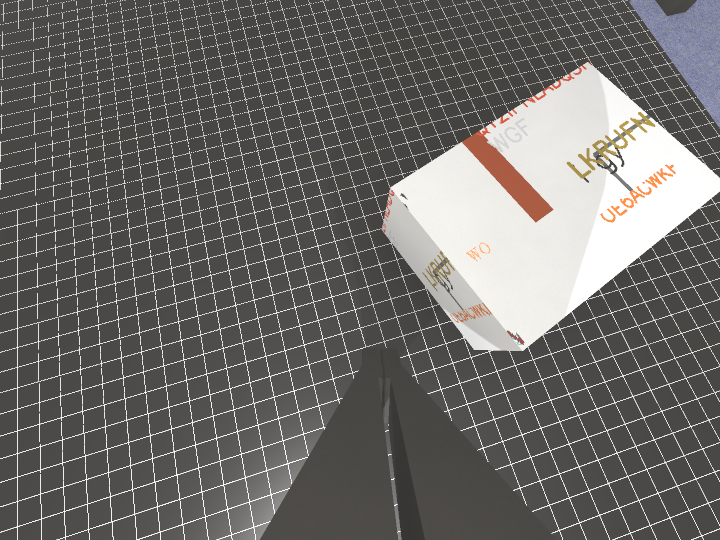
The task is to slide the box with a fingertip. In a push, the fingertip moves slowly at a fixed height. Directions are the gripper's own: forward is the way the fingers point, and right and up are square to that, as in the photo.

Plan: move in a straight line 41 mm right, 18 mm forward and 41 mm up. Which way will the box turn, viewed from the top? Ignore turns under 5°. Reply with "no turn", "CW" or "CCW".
no turn
